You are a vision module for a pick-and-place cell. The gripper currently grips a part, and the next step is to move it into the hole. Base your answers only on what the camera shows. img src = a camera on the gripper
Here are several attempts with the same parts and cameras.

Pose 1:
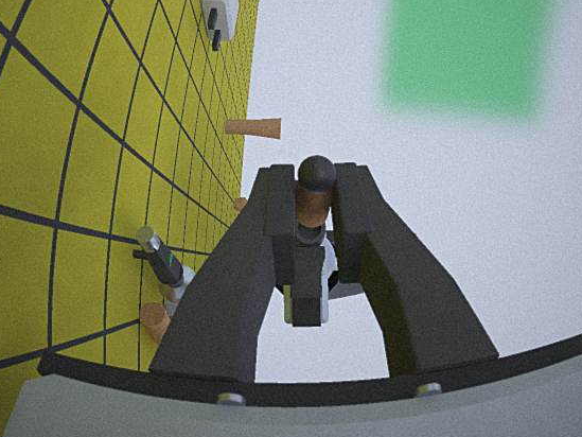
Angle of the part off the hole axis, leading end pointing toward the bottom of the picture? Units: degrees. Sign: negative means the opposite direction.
2.7
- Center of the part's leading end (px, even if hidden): (312, 211)
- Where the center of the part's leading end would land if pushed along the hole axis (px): (309, 242)

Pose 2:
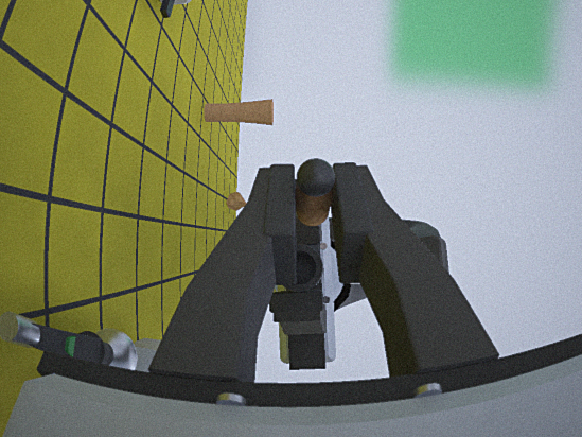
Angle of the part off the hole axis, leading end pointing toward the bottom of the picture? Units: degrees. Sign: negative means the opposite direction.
4.0
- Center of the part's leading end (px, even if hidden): (312, 210)
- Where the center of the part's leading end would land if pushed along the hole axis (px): (312, 211)

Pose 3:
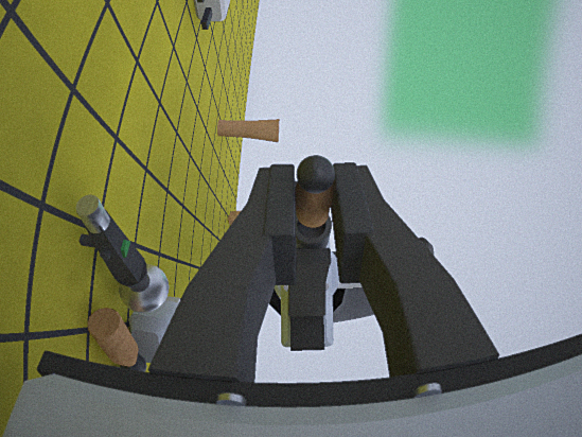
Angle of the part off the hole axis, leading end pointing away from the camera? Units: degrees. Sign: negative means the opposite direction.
1.7
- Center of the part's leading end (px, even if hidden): (312, 211)
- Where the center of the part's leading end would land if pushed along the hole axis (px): (311, 231)

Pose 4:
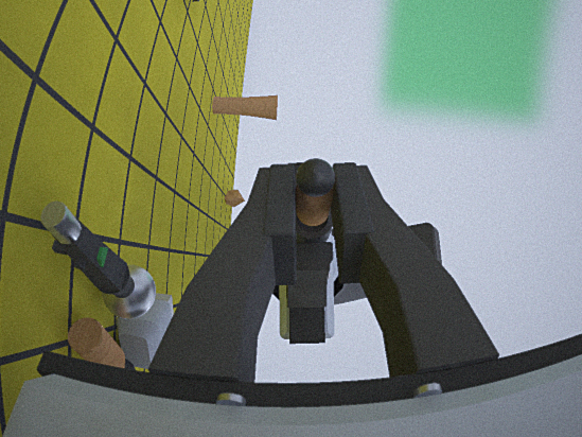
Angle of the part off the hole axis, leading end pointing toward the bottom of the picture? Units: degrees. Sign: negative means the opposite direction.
0.0
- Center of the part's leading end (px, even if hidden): (312, 210)
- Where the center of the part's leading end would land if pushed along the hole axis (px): (312, 217)
